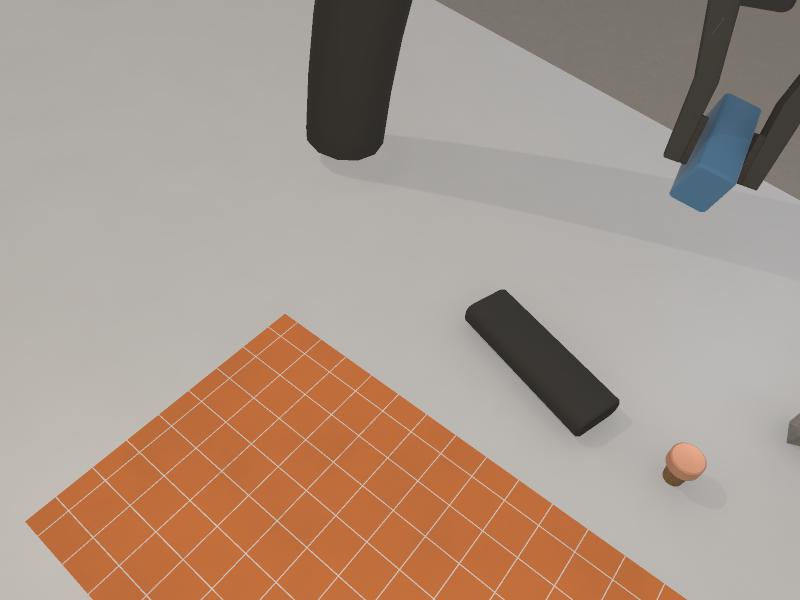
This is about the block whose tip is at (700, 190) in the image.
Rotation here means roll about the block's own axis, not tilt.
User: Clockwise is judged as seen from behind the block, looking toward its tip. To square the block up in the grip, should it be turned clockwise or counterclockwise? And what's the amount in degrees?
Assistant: clockwise, 10°
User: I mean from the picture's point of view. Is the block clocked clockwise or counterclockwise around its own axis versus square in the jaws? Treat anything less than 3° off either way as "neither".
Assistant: clockwise
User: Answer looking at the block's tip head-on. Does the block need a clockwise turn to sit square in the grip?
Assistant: no
